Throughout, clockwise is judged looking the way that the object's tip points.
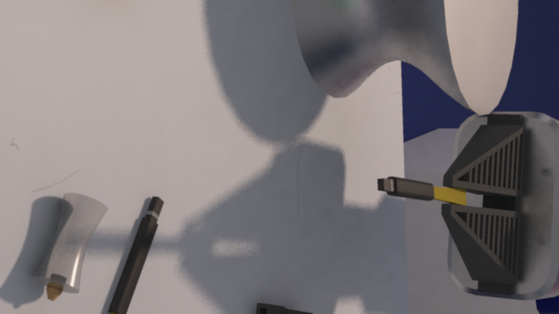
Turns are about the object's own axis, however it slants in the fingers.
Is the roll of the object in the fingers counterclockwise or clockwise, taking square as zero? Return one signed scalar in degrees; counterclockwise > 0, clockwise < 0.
-7
